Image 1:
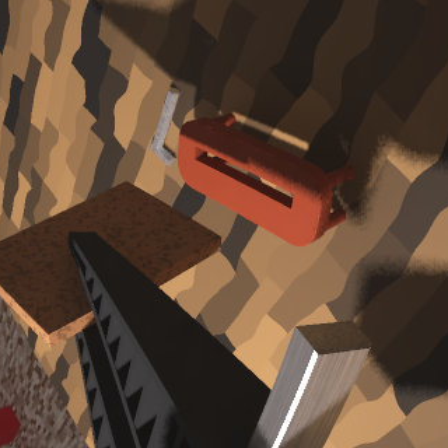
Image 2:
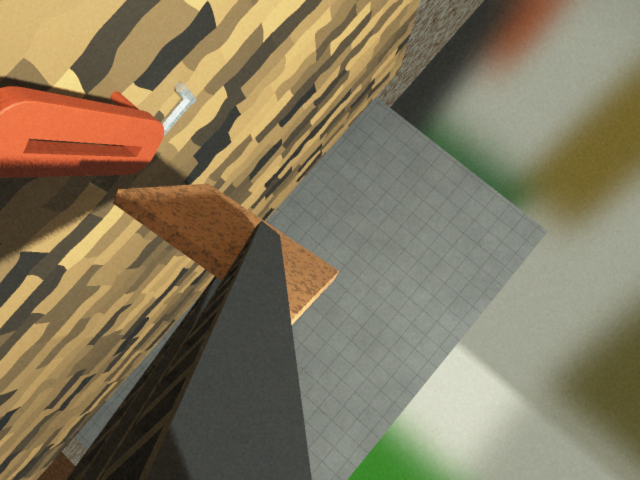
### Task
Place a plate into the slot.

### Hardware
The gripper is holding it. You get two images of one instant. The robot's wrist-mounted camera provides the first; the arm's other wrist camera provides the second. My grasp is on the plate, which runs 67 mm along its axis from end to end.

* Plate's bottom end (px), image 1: [171, 212]
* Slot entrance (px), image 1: [241, 175]
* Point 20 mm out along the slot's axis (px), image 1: [204, 188]
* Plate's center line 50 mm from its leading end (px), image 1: [52, 274]
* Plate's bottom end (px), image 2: [167, 191]
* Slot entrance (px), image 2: [92, 149]
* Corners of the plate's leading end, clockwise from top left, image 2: [117, 189], [207, 183], [203, 193], [112, 203]
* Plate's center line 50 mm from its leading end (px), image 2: [277, 267]
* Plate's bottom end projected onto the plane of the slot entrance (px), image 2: [104, 135]
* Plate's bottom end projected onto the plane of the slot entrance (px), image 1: [234, 188]
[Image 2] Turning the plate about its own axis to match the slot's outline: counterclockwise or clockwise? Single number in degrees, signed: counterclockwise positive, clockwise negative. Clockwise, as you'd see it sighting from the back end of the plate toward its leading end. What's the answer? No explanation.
0
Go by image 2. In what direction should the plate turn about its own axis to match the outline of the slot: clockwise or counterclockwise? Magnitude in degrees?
0°
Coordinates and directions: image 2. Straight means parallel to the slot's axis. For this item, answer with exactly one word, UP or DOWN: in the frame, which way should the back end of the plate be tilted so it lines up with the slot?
DOWN
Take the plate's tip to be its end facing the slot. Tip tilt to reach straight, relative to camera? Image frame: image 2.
4° toward the camera.
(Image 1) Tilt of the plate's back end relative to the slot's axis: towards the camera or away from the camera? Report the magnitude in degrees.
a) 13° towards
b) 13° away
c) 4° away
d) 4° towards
c
